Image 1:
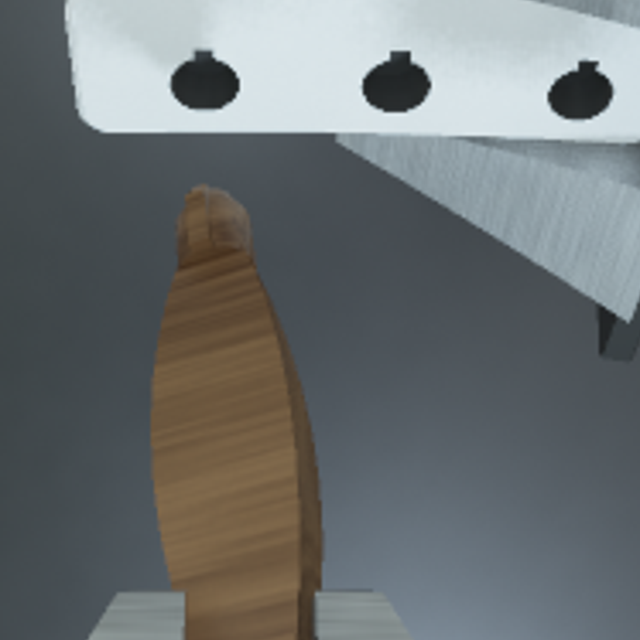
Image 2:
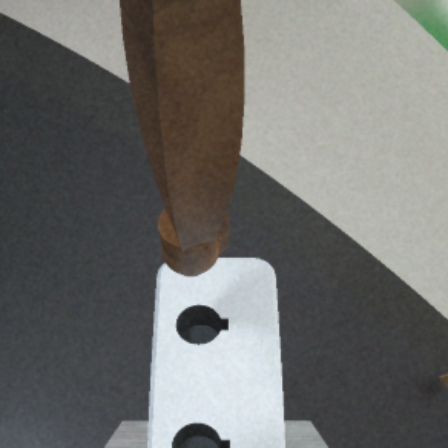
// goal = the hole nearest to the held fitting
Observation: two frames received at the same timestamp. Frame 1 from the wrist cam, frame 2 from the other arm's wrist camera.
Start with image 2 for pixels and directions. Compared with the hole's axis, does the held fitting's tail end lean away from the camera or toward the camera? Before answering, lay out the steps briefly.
If it were straight, the held fitting would be seen about 36° from end-on
It's seen about 31° from end-on
Its tail end leans 36 - 31 = 5° toward the camera, so its leading end points away from the camera
=> toward
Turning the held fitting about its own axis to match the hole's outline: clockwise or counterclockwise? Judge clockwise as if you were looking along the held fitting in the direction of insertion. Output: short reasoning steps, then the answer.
Across its leading end, its midline runs from [173, 268] to [209, 257]
Matched to the hole, that would run from [172, 263] to [210, 263]
So it's rolled about 20° counterclockwise
=> clockwise
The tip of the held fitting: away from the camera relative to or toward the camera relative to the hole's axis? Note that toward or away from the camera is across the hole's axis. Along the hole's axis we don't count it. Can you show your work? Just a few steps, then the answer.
Image 2: leading end at [191, 263], hole at [198, 324]
Image 1: leading end at [211, 204], hole at [204, 84]
Let g be the gap along the axis, d the offset away from image 2's camera, and s the offset to the right in image 2
s ≈ -0.6 mm
In image 2 it looks 10.1 mm out along the axis: 0.49 g + 0.87 d + 0.01 s = 10.1
In image 1 it looks 1.4 mm across the axis (right is positive): -0.99 d - 0.14 s = 1.4
Solving: g = 23.0 mm, d = -1.3 mm
=> toward
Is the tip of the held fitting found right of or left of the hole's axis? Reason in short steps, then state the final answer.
Leading end at [191, 263], hole at [198, 324]
Gap along the axis ≈ 23.0 mm
Pushed straight in, it lands at [196, 330]
Its miss has a component of 3.0 px left
Scale that way ≈ 4.95 px/mm
Offset = 3.0 / 4.95 = 0.6 mm
=> left
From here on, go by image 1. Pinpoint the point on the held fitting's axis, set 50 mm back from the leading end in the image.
[246, 570]
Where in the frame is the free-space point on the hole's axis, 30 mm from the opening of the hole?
[197, 243]
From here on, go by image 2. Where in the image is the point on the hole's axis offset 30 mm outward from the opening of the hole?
[193, 229]
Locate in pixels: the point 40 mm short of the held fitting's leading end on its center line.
[179, 64]
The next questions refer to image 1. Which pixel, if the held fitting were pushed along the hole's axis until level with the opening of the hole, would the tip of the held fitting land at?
[215, 87]
